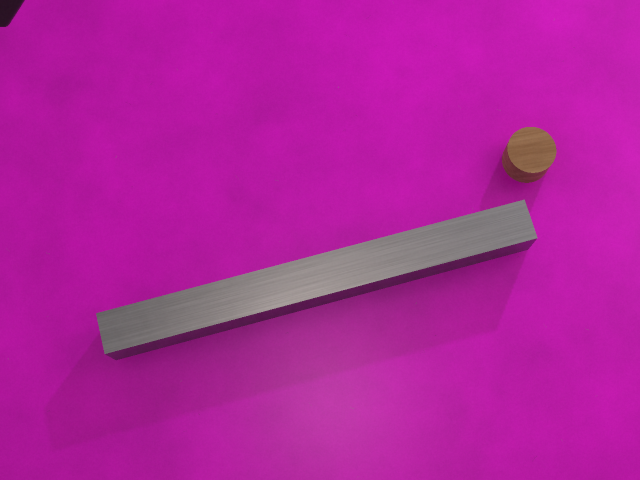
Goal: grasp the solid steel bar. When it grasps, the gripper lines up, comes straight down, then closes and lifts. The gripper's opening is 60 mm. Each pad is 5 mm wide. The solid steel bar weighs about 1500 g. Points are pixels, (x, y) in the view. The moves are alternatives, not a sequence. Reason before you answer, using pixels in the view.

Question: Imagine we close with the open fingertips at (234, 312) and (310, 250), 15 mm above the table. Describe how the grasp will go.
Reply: Way in: a finger hits the solid steel bar at (227, 308).
Answer: A finger hits the solid steel bar on the way in.

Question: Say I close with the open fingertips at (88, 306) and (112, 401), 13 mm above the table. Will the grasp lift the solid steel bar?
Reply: Way in: clear.
Between the pads: nothing. They close 3 mm to the side of it.
Answer: No
